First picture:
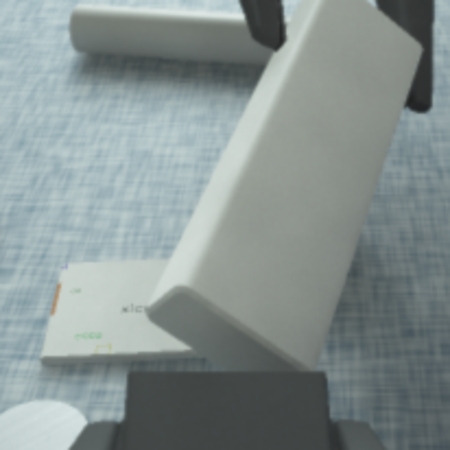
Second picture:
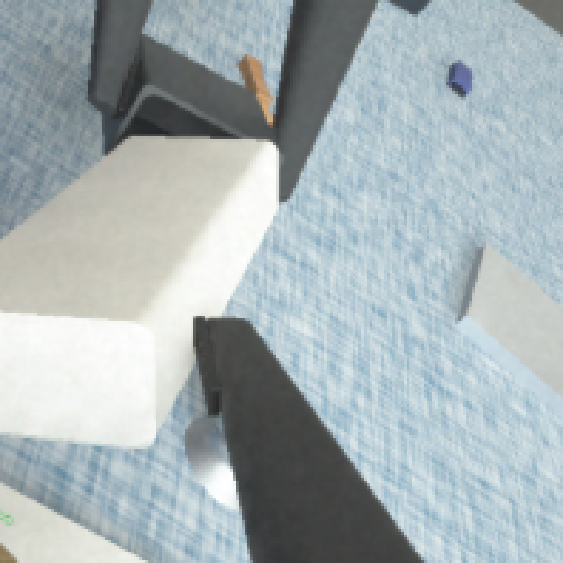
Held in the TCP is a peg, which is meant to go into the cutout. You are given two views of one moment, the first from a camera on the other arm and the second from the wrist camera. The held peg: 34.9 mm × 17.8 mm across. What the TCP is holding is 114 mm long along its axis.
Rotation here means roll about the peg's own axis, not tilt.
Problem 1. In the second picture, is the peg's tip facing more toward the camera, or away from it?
Away

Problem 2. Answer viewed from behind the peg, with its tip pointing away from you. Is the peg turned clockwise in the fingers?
No
